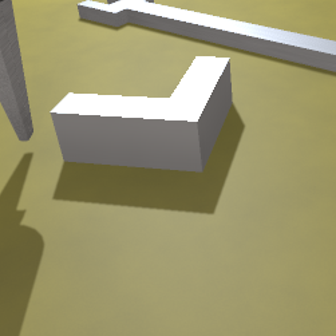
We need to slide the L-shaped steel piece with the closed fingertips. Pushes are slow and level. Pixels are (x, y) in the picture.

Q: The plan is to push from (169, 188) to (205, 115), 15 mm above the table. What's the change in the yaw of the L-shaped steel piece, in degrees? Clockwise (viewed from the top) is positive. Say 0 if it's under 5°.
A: -37
